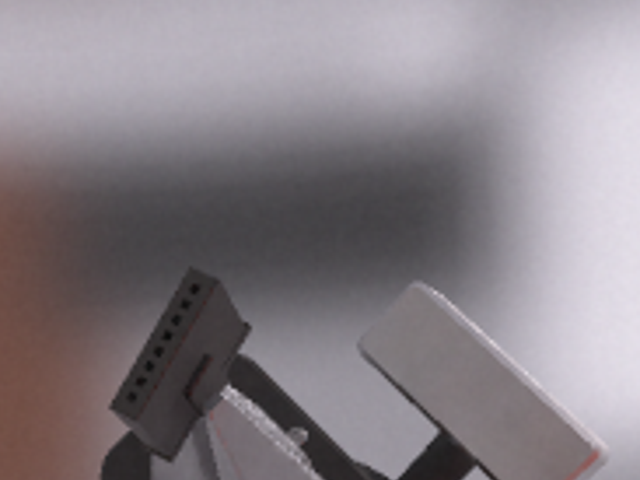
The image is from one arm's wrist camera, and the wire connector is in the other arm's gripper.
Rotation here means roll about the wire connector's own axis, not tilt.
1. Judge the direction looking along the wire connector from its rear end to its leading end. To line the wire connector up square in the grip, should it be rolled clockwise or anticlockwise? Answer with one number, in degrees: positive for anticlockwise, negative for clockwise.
17

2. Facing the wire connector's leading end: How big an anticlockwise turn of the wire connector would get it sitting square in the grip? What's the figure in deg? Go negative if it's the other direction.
-17

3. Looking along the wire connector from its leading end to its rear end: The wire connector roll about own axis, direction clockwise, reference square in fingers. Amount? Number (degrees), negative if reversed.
-17
